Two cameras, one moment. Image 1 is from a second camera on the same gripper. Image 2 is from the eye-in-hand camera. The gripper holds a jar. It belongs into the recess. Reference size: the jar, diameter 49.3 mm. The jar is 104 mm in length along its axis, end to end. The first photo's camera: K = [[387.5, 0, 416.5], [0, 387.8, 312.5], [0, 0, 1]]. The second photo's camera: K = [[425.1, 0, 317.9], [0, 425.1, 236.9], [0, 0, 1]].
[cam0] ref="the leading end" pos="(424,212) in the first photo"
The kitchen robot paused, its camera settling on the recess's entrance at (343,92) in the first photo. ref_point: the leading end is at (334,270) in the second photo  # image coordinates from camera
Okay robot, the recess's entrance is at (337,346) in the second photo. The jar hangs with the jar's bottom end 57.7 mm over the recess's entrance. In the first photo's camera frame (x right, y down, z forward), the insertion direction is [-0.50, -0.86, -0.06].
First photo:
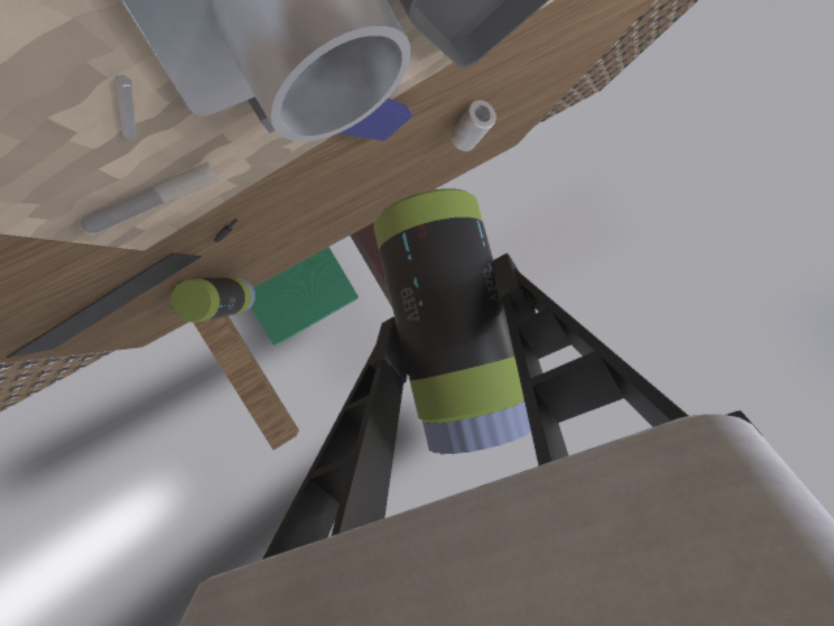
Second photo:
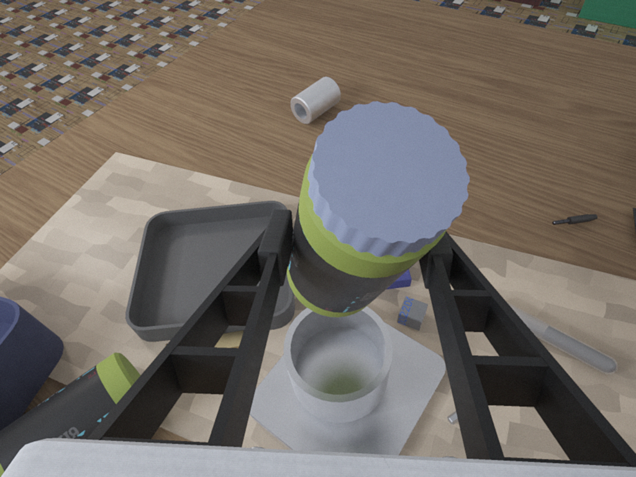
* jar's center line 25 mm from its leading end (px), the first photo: (437,263)
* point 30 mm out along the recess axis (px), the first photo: (379,155)
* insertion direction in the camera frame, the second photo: [0.06, 0.61, 0.79]
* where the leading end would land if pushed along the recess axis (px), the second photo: (337,321)
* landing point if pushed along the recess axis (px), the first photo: (361,101)
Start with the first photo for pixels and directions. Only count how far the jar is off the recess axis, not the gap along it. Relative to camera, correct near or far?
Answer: Near
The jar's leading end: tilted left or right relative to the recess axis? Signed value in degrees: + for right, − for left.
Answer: +15
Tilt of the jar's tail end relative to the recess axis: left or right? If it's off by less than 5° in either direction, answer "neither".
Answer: left
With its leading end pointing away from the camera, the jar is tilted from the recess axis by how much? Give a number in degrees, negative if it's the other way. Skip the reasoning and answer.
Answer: +13
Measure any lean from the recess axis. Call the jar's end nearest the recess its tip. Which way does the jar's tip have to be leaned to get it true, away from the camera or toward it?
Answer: Toward
